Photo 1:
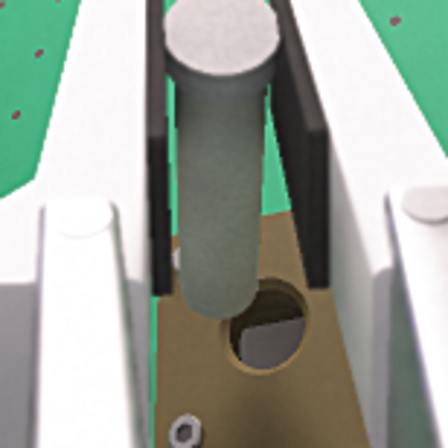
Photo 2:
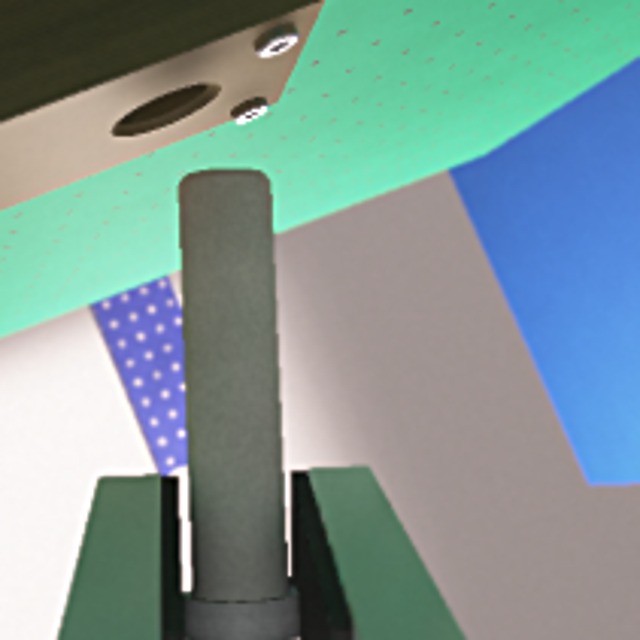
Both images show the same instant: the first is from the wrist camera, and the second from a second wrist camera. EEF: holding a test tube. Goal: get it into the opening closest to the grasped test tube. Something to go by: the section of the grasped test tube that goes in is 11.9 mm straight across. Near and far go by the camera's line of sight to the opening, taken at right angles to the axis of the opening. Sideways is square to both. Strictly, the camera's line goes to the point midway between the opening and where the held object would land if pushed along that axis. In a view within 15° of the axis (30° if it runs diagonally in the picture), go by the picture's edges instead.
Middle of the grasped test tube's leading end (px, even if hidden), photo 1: (218, 284)
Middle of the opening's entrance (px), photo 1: (264, 324)
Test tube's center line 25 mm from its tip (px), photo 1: (219, 185)
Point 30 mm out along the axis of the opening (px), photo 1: (195, 220)
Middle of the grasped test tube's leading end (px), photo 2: (224, 177)
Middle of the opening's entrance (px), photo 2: (166, 110)
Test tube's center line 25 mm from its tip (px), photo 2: (231, 374)
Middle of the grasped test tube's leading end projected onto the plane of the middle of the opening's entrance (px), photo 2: (193, 104)
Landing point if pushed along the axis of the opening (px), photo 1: (240, 317)
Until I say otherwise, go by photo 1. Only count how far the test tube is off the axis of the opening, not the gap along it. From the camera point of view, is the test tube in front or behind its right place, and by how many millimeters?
Behind, 3.5 mm
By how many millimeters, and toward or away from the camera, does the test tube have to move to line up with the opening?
3.5 mm toward the camera.
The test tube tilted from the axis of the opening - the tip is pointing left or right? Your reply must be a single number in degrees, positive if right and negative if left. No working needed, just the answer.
-18
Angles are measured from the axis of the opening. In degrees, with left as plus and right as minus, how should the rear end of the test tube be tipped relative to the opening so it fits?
+18°
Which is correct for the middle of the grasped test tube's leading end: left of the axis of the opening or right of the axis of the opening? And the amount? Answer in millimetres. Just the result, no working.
2.4 mm left
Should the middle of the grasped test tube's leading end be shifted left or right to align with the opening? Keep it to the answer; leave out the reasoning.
Right
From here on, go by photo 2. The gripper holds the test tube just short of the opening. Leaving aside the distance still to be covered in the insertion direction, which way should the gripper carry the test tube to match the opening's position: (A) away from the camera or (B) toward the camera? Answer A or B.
B
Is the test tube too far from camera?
Yes
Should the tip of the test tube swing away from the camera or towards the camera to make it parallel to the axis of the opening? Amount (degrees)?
3° towards
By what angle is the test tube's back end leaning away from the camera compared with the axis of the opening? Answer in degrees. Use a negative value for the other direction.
-3
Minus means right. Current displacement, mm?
-3.5 mm
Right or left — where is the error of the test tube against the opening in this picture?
Right
